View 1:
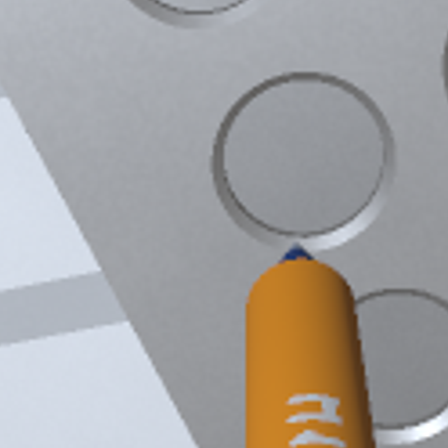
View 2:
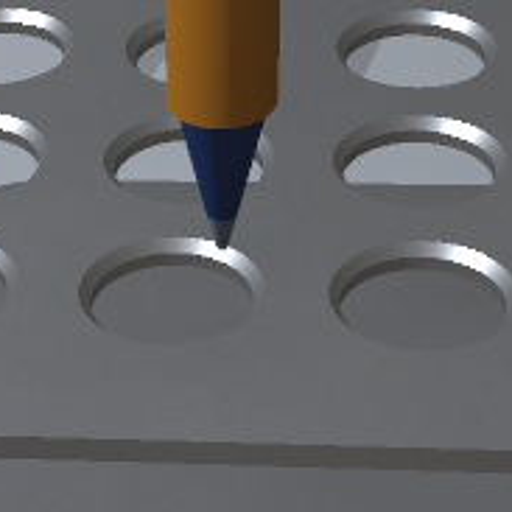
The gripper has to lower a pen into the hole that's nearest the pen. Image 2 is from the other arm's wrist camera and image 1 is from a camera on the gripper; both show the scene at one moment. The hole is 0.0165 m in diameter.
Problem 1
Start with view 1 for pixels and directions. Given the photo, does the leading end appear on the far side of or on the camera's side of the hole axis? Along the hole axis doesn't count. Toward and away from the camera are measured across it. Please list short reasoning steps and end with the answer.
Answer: View 1: leading end at (296, 248), hole at (304, 164)
View 2: leading end at (222, 247), hole at (171, 289)
Let g be the gap along the axis, d the offset away from view 1's camera, and s the offset to the right in view 1
s ≈ -1.4 mm
In view 1 it looks 8.0 mm out along the axis: 0.31 g + 0.95 d + 0.01 s = 8.0
In view 2 it looks 3.7 mm out along the axis: 0.83 g - 0.23 d + 0.51 s = 3.7
Solving: g = 7.0 mm, d = 6.1 mm
=> far side
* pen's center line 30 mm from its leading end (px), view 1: (305, 380)
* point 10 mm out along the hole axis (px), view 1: (307, 198)
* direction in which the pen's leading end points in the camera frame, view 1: [0.00, -0.52, 0.85]
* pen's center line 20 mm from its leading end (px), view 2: (222, 53)
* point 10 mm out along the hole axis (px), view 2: (169, 202)
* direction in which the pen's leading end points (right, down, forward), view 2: [0.05, 0.69, 0.72]
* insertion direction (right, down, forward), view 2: [0.05, 0.69, 0.72]
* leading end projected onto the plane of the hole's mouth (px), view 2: (222, 309)
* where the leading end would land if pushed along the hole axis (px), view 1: (294, 223)
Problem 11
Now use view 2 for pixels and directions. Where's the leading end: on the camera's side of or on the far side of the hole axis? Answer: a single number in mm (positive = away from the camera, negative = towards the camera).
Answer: -3.8
